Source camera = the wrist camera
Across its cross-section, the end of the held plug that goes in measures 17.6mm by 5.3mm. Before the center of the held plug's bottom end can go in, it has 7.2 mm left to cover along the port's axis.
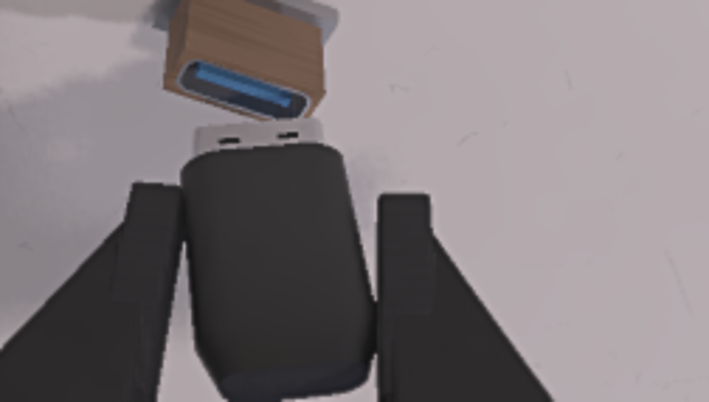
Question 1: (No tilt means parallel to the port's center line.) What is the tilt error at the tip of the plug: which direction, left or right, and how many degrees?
Left, 6°

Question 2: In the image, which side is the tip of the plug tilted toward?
Left

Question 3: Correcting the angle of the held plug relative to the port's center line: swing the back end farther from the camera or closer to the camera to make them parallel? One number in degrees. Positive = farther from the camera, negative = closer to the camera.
-3

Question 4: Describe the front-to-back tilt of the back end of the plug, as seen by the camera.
Leaning away from the camera

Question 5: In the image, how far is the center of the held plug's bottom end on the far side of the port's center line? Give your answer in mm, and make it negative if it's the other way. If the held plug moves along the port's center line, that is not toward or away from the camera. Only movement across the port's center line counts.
1

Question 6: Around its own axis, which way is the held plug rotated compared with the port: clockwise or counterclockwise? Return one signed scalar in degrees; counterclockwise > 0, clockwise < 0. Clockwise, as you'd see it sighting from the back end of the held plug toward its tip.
26

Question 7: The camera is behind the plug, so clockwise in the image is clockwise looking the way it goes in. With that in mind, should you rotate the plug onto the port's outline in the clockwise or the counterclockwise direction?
Rotate it in the clockwise direction.
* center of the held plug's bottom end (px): (256, 133)
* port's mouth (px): (244, 92)
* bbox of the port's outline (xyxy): [176, 58, 311, 123]
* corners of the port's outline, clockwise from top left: (191, 58), (311, 98), (293, 123), (176, 85)
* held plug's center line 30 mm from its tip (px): (284, 319)
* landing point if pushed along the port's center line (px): (256, 96)
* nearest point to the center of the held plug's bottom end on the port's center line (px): (243, 128)
